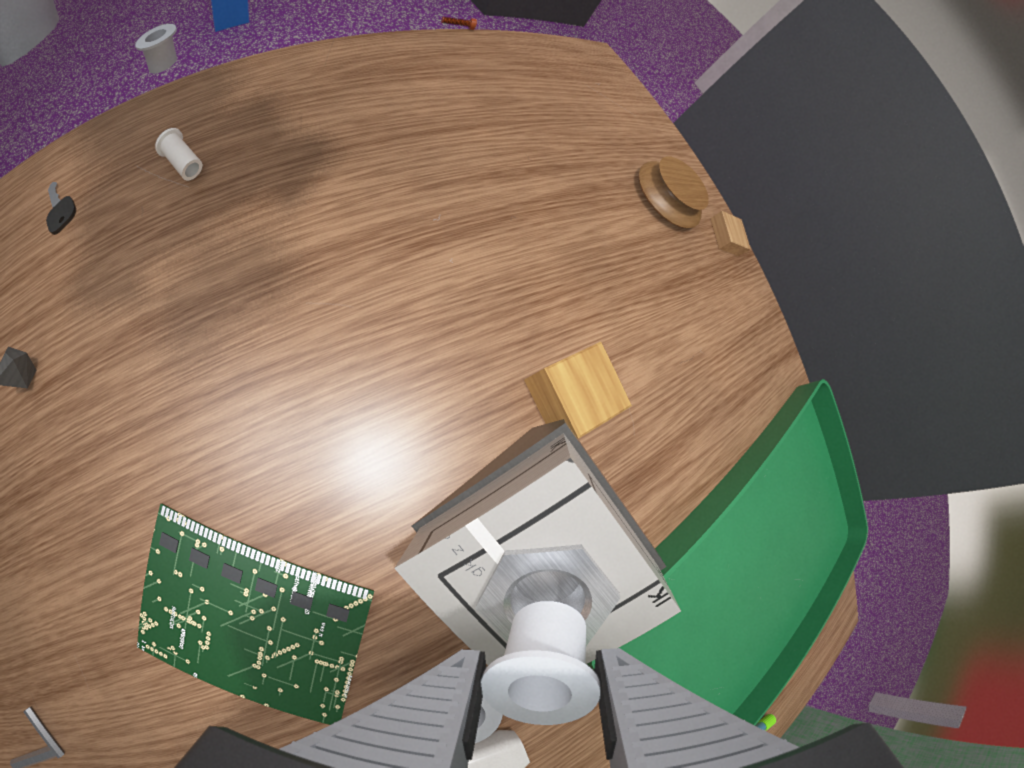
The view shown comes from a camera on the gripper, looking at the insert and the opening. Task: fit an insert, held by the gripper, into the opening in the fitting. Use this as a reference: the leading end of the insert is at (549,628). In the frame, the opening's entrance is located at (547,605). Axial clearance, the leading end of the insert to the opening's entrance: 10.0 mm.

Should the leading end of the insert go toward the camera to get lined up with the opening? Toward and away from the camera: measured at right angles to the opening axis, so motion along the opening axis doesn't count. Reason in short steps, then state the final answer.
Leading end at (549,628), opening at (547,605)
Gap along the axis ≈ 10.0 mm
Pushed straight in, it lands at (548,607)
Its miss has a component of 2.5 px away from the camera
Scale that way ≈ 2.56 px/mm
Offset = 2.5 / 2.56 = 1.0 mm
Answer: yes

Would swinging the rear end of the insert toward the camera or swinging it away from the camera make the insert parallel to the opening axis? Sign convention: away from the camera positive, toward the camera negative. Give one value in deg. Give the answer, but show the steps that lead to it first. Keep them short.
Leading end at (549,628)
20 mm back along its center line: (541,680)
If it were straight, that would be at (550,678)
The difference has a component of 2.4 px away from the camera
At about 2.62 px/mm, that's 2.4 / 2.62 = 0.9 mm
Its rear end leans asin(0.9 / 20) = 3° that way, so its leading end points toward the camera
Answer: -3

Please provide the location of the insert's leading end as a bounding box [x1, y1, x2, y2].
[512, 601, 585, 652]

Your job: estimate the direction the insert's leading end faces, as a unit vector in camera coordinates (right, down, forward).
[0.16, -0.15, 0.98]

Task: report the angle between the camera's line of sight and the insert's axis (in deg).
43
